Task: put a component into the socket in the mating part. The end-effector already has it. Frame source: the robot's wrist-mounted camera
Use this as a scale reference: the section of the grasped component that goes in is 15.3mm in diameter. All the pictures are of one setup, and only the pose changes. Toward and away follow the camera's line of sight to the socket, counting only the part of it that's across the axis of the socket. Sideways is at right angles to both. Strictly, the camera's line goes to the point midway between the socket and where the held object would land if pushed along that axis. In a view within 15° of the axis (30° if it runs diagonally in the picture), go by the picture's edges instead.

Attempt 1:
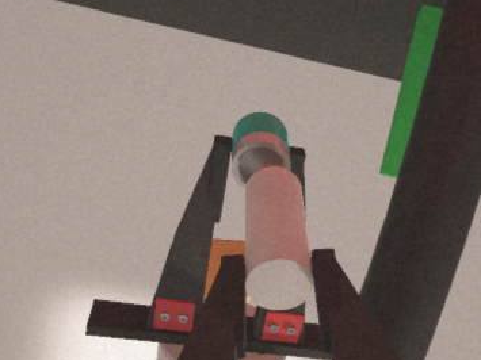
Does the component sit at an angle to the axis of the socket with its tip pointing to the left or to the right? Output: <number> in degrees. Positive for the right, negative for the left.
0
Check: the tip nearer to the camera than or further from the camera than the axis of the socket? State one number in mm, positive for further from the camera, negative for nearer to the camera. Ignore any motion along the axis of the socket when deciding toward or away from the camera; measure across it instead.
+3.0
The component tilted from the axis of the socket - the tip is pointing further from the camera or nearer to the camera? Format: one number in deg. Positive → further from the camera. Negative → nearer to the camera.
0
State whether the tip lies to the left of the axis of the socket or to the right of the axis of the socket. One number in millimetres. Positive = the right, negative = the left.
+3.8
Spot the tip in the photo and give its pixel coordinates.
(272, 181)
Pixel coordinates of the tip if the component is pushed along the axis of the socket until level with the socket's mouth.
(272, 174)
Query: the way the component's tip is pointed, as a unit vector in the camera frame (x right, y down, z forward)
[-0.03, -0.66, 0.75]

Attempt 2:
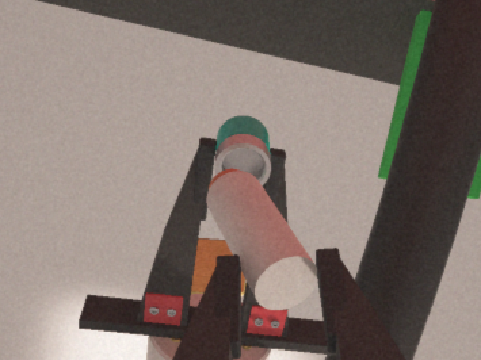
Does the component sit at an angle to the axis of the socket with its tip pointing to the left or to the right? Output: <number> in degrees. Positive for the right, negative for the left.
-19
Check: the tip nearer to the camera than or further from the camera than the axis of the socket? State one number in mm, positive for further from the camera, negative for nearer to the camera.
-3.1
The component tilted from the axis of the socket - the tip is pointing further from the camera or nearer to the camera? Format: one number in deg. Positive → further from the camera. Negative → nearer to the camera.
+1
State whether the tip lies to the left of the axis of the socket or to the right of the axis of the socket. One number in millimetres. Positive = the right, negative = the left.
-5.1
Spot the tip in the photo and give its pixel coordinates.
(228, 187)
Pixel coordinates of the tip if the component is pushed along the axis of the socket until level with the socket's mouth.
(229, 160)
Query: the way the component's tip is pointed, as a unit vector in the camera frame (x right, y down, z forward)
[-0.35, -0.61, 0.71]

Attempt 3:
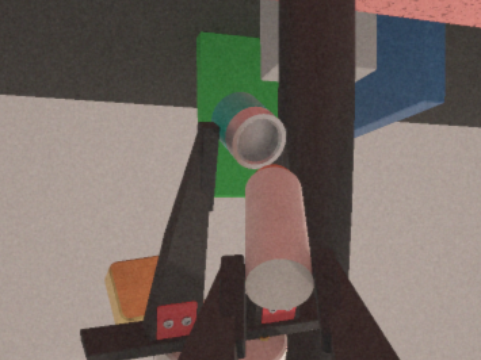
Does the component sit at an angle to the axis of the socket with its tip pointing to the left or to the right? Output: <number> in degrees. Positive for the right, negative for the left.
+19
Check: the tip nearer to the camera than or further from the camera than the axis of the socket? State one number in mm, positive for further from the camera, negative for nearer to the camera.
+6.7
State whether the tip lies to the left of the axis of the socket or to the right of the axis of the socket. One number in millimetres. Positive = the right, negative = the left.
-6.3
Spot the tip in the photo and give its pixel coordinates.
(272, 182)
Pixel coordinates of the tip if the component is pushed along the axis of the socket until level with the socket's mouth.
(257, 165)
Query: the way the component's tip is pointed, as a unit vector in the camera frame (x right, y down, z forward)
[-0.03, -0.66, 0.75]
